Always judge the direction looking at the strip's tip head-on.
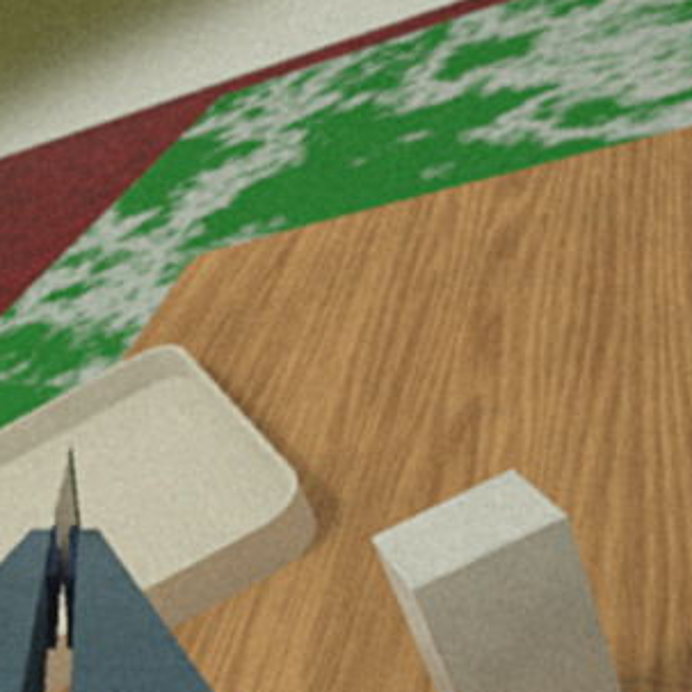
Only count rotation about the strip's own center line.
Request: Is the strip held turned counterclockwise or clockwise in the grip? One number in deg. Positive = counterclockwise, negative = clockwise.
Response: -6.0
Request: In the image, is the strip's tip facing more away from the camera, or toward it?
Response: away
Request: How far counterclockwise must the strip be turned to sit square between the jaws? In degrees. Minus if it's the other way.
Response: 6.0
